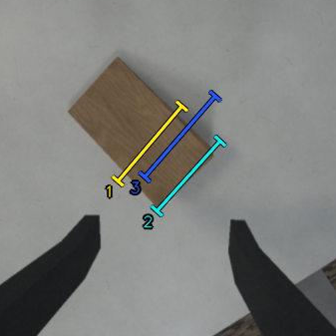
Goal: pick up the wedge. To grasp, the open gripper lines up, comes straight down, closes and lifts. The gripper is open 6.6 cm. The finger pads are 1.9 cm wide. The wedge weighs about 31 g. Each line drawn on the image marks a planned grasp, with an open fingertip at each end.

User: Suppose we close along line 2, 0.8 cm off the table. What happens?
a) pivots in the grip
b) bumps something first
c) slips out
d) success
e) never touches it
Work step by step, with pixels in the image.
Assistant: Open fingertips: [156, 211] and [220, 140]
Way in: clear.
The fingers overlap it by 1.3 cm from their tips.
Width at the pads: 4.9 cm
Once gripped, the pads press on it head-on.
Weight: about 31 g
Center of mass: [151, 142], 3.0 cm horizontally from the middle of where it's gripped
The pads can hold that.
Answer: d
